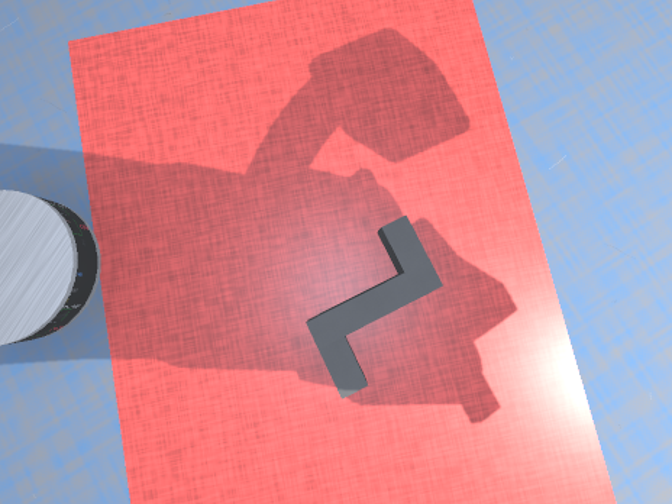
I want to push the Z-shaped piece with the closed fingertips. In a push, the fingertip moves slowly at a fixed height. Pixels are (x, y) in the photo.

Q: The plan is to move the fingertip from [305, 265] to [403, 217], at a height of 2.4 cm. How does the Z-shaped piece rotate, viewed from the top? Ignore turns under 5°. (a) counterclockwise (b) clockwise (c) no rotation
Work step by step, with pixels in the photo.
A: In the photo, it goes mostly right.
The center of mass is at [373, 303].
The push's line passes above the center of mass.
Pushing right, above the center of mass, turns it clockwise.
Answer: b
